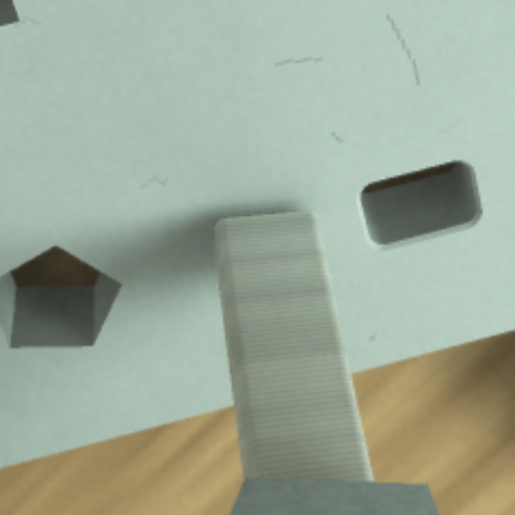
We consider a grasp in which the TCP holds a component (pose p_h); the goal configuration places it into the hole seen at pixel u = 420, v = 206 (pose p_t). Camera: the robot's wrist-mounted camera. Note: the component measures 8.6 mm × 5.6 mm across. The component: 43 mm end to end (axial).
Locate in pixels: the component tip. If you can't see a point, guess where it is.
(265, 237)
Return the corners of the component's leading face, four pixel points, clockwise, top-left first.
(215, 219), (317, 209), (313, 255), (214, 264)
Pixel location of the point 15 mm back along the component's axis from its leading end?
(291, 389)
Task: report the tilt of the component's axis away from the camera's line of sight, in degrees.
49.2 deg
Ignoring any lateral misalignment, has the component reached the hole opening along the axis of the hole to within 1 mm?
Yes
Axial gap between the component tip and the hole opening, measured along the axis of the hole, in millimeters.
0.8 mm
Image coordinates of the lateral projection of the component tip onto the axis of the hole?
(421, 211)
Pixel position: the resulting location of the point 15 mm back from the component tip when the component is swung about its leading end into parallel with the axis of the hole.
(286, 364)
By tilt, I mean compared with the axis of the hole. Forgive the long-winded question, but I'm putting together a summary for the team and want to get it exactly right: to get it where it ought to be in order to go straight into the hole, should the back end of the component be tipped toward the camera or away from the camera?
Toward
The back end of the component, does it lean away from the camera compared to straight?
Yes
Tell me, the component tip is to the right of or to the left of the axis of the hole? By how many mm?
Left, 13.5 mm
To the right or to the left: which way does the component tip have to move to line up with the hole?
Right
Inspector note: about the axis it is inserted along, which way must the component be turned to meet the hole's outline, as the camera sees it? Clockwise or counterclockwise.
counterclockwise
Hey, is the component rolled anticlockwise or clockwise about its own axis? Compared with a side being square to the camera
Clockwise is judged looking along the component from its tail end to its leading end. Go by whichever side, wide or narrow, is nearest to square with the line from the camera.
Clockwise
